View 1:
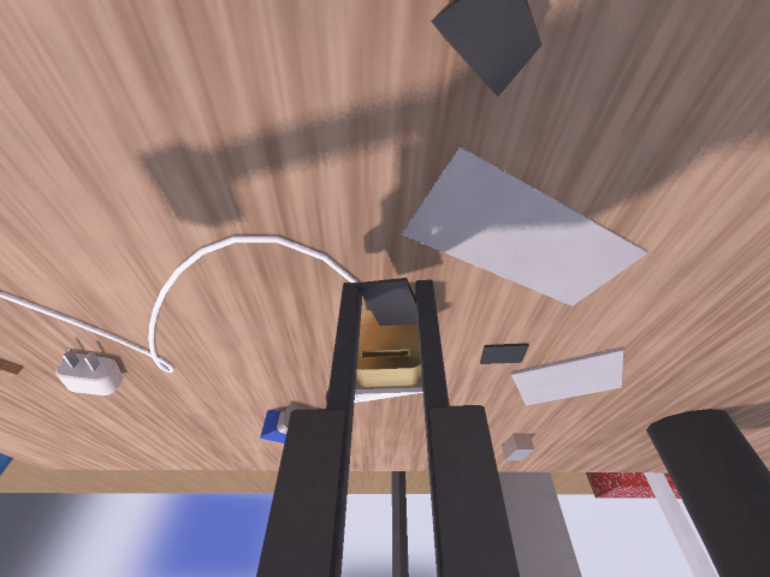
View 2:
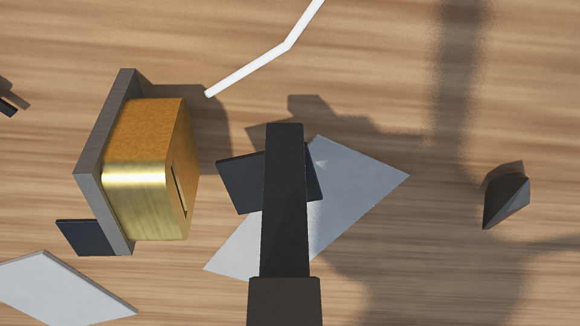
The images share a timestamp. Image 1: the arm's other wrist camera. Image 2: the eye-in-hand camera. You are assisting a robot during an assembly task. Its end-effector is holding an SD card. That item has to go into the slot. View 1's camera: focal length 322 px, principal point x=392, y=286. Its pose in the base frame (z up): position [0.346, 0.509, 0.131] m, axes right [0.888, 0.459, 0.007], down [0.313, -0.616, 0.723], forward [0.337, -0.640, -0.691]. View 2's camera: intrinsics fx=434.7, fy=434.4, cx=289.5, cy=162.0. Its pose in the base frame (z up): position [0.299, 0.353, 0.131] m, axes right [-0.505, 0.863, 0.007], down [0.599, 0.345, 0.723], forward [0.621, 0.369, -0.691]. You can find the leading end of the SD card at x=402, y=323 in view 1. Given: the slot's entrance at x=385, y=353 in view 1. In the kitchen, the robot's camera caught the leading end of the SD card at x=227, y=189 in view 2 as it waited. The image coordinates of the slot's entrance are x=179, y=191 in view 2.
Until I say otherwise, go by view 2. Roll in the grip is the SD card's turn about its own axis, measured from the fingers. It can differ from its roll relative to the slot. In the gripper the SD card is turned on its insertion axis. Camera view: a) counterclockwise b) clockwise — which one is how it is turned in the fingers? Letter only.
b
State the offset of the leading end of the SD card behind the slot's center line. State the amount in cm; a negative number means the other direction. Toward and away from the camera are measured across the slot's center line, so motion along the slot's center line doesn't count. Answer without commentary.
1.3
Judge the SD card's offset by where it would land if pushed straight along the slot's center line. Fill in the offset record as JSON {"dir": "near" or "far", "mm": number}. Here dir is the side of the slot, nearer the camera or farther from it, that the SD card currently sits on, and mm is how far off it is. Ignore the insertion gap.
{"dir": "far", "mm": 13}
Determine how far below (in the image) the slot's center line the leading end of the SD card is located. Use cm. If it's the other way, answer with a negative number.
-0.1
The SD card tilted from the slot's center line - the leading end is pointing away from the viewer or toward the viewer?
away
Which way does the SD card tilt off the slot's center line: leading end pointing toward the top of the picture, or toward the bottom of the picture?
down
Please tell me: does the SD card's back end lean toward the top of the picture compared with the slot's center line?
yes
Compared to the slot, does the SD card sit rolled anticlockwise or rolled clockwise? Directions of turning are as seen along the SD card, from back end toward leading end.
clockwise
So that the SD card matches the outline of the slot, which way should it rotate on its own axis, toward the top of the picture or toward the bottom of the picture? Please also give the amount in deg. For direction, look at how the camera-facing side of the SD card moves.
11° down
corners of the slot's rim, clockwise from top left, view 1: x=362, y=352, x=408, y=350, x=408, y=354, x=361, y=356
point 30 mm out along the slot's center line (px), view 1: x=380, y=318
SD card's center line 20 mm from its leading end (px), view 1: x=389, y=298
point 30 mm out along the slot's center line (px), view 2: x=272, y=190
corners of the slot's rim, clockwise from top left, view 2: x=173, y=162, x=187, y=210, x=185, y=217, x=171, y=168
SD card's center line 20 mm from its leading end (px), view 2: x=281, y=178
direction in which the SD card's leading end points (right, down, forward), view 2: [-0.96, 0.20, 0.18]
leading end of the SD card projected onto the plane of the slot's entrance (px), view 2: x=188, y=189
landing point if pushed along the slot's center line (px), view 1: x=402, y=338
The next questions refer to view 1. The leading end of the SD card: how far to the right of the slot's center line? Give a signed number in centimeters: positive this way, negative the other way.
1.0
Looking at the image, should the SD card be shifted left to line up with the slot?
Yes
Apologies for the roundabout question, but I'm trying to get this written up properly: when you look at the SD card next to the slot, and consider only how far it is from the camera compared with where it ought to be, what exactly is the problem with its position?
It's too far from the camera
